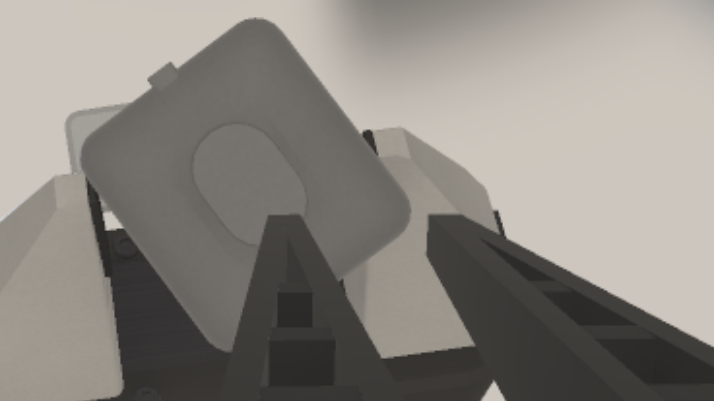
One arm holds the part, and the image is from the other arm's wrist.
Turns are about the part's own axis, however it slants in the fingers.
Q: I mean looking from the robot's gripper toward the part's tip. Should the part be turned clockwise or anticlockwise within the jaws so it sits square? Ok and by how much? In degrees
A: anticlockwise, 29°
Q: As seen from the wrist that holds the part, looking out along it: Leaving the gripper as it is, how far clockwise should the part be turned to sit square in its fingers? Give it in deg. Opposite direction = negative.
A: -29
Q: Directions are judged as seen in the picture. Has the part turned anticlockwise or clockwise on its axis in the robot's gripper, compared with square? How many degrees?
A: anticlockwise, 29°
